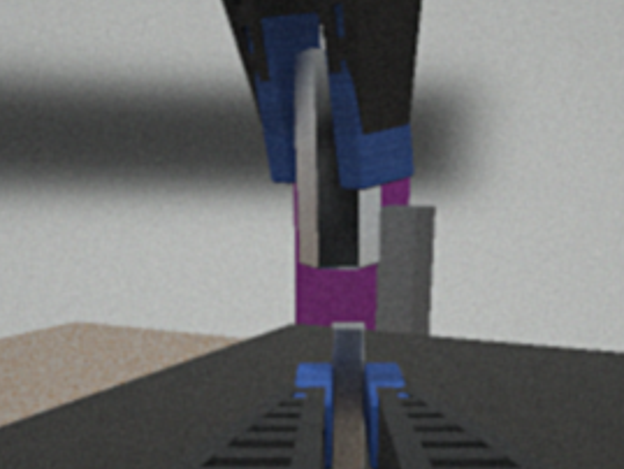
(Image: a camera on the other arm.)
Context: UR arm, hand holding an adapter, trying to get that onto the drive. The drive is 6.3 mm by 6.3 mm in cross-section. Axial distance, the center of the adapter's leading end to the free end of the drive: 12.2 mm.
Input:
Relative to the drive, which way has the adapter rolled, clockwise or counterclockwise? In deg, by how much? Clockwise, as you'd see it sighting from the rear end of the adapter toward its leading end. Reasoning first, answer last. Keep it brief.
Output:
Across its leading end, its midline runs from (310, 260) to (369, 265)
Matched to the drive, that would run from (304, 263) to (373, 262)
So it's rolled about 31° clockwise
Answer: 31° clockwise
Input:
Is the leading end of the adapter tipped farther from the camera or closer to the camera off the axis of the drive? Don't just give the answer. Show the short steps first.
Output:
If it were straight, the adapter would be seen about 84° from end-on
It's seen about 81° from end-on
Its rear end leans 84 - 81 = 3° closer to the camera, so its leading end points farther from the camera
Answer: farther
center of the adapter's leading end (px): (339, 263)
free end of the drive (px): (348, 325)
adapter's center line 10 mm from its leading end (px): (338, 210)
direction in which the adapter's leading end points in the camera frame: [0.01, 0.94, 0.35]
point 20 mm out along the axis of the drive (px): (349, 222)
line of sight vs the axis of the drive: 79°
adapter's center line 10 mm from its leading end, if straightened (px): (339, 210)
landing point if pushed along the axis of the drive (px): (339, 325)
